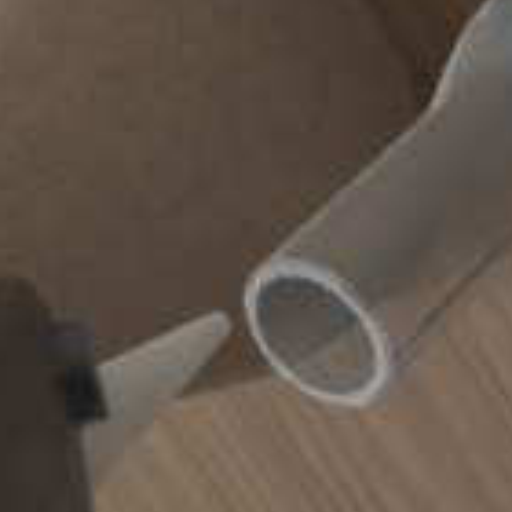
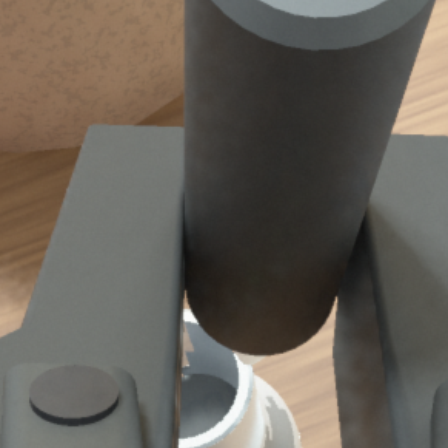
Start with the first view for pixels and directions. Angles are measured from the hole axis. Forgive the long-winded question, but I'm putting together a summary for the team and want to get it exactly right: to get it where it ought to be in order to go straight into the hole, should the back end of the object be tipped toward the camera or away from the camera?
Away
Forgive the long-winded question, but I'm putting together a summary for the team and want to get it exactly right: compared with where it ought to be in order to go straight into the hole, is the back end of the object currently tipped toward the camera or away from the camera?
Toward
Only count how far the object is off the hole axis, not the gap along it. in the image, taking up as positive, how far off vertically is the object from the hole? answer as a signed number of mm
+5.8 mm
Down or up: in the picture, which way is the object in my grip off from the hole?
up
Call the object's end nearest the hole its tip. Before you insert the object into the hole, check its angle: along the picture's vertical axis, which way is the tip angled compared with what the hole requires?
Down
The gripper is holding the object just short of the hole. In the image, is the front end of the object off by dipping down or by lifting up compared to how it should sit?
down
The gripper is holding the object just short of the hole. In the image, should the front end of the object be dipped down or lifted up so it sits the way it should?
up
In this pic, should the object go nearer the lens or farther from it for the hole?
Farther
